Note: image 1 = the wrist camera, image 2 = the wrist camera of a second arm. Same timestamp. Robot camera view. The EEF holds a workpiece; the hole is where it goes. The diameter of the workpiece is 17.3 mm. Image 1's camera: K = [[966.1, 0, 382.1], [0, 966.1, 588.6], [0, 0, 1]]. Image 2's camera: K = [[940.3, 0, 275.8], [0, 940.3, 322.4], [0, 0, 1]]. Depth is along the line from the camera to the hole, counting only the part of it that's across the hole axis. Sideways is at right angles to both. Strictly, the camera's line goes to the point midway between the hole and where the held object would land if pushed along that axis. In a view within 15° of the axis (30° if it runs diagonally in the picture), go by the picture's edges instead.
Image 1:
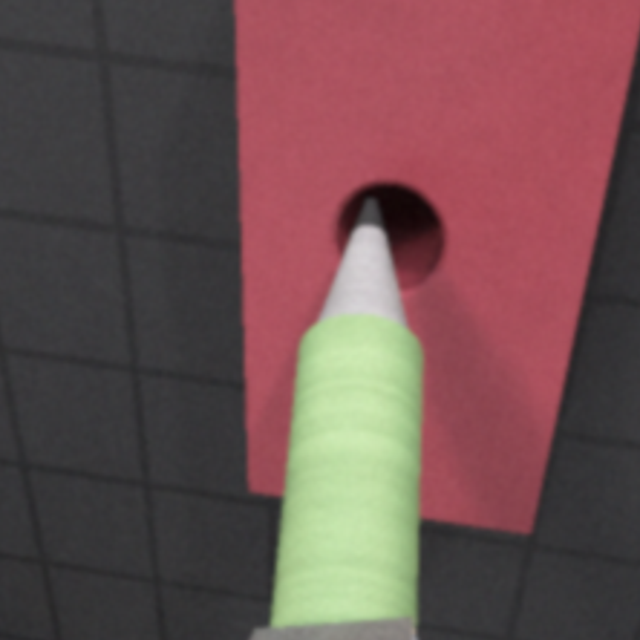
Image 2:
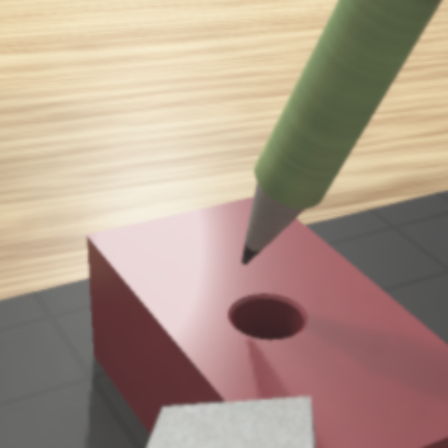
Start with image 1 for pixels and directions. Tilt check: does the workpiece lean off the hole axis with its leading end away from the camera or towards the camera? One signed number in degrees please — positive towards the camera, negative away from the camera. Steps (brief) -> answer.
Leading end at (371, 203)
50 mm back along its center line: (353, 481)
If it were straight, that would be at (297, 356)
The difference has a component of 108.4 px away from the camera
At about 6.95 px/mm, that's 108.4 / 6.95 = 15.6 mm
Its back end leans asin(15.6 / 50) = 18° that way, so its leading end points towards the camera
Answer: 18
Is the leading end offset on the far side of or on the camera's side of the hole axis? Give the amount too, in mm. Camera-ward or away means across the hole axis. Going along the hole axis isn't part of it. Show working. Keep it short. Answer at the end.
Image 1: leading end at (371, 203), hole at (388, 241)
Image 2: leading end at (244, 262), hole at (268, 316)
Let g be the gap along the axis, d the offset away from image 1's camera, and s the offset to the right in image 1
s ≈ -5.0 mm
In image 1 it looks -4.0 mm out along the axis: 0.39 g + 0.92 d + 0.03 s = -4.0
In image 2 it looks 12.9 mm out along the axis: 0.82 g - 0.56 d + 0.14 s = 12.9
Solving: g = 10.6 mm, d = -8.7 mm
Answer: camera's side, 8.7 mm
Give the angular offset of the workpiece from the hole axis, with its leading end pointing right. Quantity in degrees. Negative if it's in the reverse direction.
-15
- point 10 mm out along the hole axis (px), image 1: (379, 265)
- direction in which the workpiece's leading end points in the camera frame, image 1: [0.04, -0.89, 0.44]
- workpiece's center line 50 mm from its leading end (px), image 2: (326, 113)
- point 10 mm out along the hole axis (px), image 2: (270, 282)
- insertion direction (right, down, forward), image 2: [-0.07, 0.81, 0.58]
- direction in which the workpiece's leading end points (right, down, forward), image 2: [-0.37, 0.58, 0.73]
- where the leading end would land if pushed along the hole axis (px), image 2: (242, 297)
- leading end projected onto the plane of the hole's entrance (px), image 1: (382, 180)
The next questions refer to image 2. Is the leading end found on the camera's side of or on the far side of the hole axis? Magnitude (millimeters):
far side, 7.3 mm
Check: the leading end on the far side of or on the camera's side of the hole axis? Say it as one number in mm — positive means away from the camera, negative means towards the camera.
7.3
